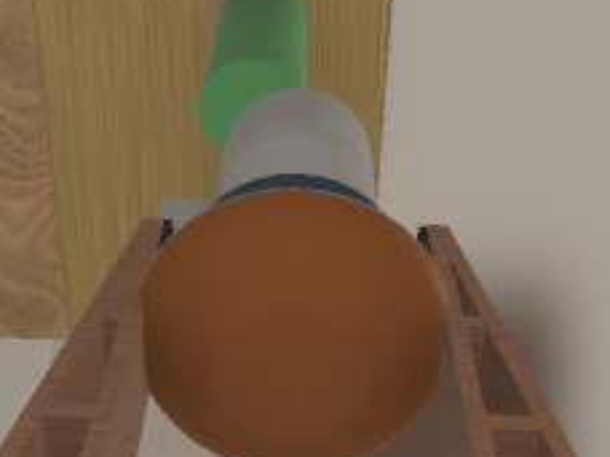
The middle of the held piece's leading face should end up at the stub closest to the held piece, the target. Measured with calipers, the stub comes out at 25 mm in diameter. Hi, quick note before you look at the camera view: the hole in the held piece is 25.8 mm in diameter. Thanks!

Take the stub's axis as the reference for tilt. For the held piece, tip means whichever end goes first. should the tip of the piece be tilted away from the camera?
no
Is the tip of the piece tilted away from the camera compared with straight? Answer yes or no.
yes
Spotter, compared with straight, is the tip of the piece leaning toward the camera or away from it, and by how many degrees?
Away from the camera, 5°
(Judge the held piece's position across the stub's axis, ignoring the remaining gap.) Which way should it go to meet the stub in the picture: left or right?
Left
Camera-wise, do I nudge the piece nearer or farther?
farther
